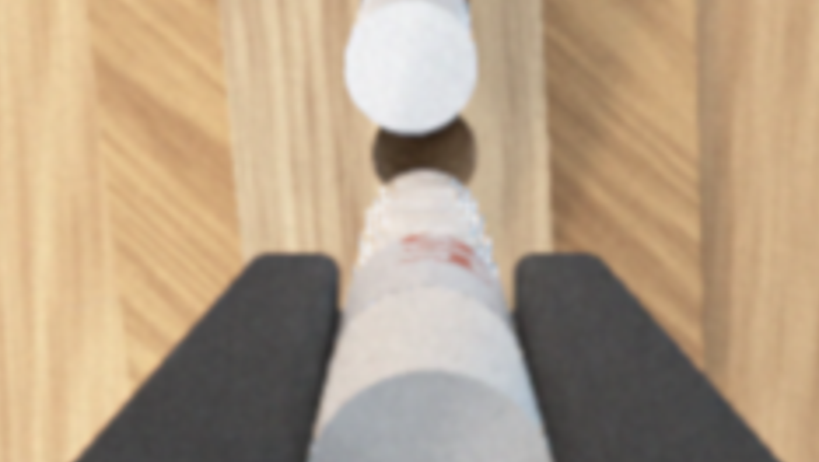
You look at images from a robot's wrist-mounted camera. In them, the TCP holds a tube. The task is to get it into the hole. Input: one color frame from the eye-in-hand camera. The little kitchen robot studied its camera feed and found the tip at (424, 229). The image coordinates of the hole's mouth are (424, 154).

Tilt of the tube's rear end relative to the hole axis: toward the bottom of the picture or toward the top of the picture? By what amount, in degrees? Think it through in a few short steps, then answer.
Tip at (424, 229)
50 mm back along its center line: (426, 332)
If it were straight, that would be at (423, 413)
The difference has a component of 80.4 px toward the top of the picture
At about 15.0 px/mm, that's 80.4 / 15.0 = 5.4 mm
Its rear end leans asin(5.4 / 50) = 6° that way, so its tip points toward the bottom of the picture
So: up, 6 degrees

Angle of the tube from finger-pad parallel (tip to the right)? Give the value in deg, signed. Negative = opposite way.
0

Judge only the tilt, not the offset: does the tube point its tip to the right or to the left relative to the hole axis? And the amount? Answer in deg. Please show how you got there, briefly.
Tip at (424, 229)
50 mm back along its center line: (426, 332)
If it were straight, that would be at (423, 413)
The difference has a component of 3.5 px to the right
At about 15.77 px/mm, that's 3.5 / 15.77 = 0.2 mm
Its rear end leans asin(0.2 / 50) = 0° that way
So: 0 degrees
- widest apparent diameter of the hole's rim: 107 px
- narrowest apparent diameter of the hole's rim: 104 px
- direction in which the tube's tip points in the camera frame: [0.00, -0.15, 0.99]
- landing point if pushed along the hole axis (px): (424, 155)
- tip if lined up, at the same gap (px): (424, 227)
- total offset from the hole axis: 0.2 mm
